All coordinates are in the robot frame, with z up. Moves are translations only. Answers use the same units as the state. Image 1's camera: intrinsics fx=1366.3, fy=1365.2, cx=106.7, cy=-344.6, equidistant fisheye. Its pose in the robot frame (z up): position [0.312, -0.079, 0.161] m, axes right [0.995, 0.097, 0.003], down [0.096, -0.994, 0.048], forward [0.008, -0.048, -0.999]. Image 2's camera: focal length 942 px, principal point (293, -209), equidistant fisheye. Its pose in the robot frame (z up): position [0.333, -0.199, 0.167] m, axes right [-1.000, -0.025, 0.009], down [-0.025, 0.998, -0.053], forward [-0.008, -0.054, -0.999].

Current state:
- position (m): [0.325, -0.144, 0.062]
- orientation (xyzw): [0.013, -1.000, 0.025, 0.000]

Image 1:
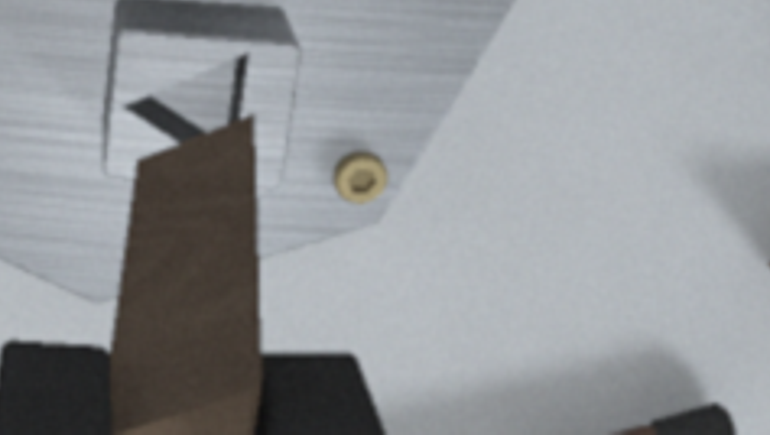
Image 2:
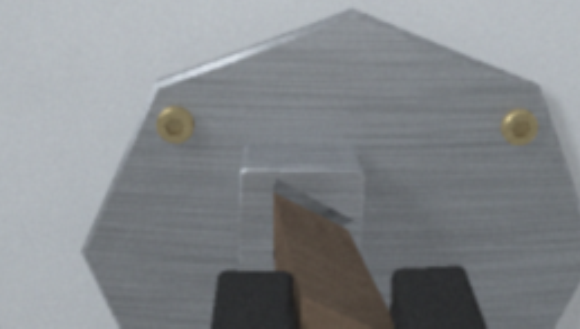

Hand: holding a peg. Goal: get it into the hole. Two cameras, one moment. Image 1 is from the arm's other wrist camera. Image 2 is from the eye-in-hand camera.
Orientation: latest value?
[0.013, -1.000, 0.025, 0.000]

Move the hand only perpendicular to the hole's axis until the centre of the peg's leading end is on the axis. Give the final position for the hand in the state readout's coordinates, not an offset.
[0.324, -0.142, 0.062]

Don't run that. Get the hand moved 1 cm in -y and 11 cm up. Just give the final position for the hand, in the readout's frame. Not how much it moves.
[0.325, -0.154, 0.172]
